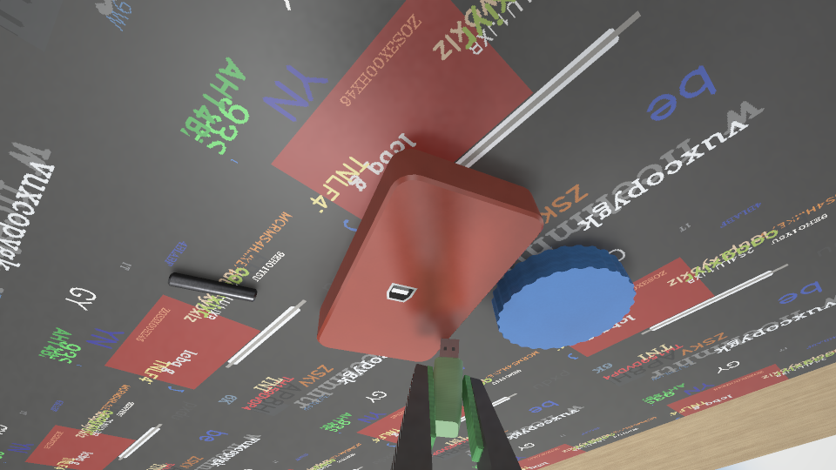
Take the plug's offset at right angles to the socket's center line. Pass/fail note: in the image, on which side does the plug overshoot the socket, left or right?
Right
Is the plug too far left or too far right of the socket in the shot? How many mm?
Right, 18 mm
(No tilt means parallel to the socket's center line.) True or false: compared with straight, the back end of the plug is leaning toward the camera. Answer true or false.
true
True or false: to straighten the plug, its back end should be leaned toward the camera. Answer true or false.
false
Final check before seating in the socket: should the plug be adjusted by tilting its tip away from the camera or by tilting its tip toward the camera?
It should be adjusted by tilting its tip 9° toward the camera.
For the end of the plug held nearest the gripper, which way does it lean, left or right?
left
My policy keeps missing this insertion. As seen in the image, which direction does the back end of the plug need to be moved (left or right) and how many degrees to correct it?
Right, 10 degrees
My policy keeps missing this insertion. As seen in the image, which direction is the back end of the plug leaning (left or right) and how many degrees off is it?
Left, 10 degrees
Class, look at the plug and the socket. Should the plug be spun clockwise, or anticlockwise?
clockwise
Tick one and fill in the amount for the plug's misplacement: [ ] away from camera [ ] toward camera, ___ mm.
Away from camera, 38 mm
